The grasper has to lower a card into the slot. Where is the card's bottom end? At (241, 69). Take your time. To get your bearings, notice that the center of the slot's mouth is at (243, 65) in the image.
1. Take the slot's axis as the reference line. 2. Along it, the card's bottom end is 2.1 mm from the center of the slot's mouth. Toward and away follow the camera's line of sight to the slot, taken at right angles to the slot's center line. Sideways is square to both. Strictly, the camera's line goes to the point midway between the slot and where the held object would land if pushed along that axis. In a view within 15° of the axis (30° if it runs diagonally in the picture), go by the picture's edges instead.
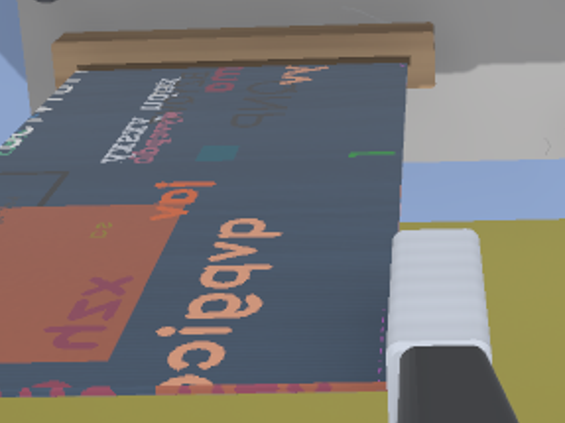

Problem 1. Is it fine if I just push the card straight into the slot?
Yes. It's lined up and straight, so push it straight in.
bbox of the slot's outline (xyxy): [80, 55, 407, 75]
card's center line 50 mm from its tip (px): (169, 204)
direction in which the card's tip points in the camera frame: [0.03, -0.23, 0.97]
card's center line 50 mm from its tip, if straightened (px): (170, 205)
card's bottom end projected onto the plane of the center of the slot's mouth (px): (243, 65)
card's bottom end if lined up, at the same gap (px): (241, 69)
